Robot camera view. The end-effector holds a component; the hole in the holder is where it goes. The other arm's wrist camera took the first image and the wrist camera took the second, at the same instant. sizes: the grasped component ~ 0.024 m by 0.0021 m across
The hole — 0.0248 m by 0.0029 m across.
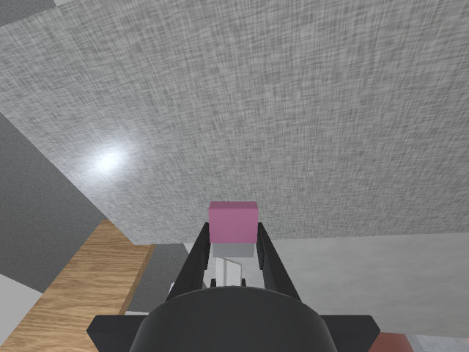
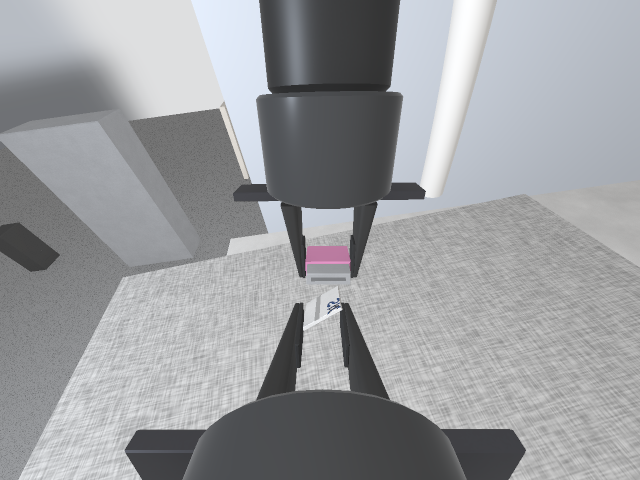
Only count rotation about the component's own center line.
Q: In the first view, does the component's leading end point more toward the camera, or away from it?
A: Toward
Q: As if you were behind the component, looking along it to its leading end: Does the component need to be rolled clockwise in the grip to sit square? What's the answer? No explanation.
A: Yes
